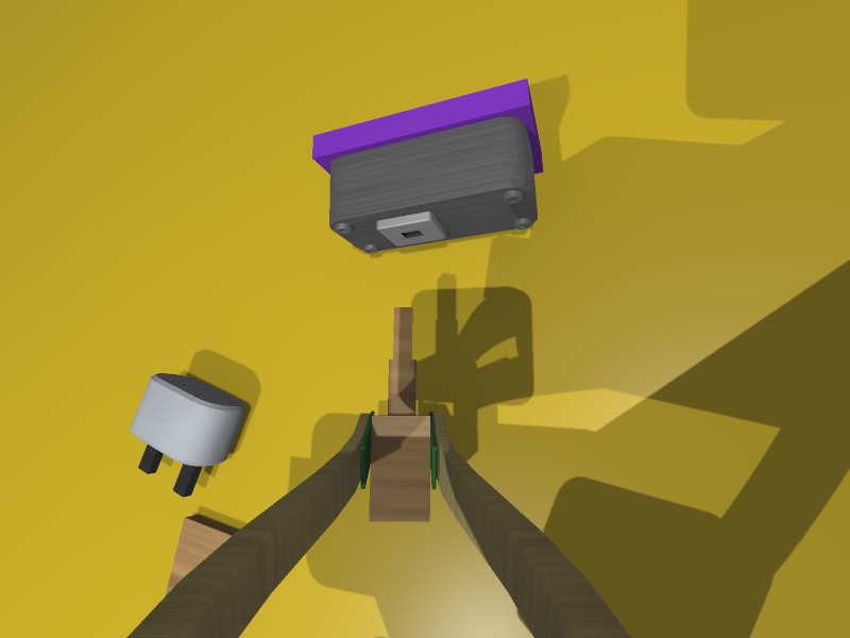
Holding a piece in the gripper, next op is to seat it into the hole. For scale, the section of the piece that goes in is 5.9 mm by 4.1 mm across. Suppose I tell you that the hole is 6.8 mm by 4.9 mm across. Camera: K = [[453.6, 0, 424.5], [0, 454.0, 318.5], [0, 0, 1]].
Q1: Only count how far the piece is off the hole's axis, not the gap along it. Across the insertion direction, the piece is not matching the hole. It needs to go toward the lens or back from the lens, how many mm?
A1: Back from the lens, 4.2 mm.
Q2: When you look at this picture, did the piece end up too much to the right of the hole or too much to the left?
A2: left
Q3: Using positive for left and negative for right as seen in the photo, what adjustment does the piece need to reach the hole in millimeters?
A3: -3.5 mm
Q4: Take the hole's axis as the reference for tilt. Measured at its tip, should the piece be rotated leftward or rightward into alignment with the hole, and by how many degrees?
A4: Leftward, 2°
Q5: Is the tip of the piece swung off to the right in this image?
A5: Yes.
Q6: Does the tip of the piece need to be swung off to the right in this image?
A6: No.
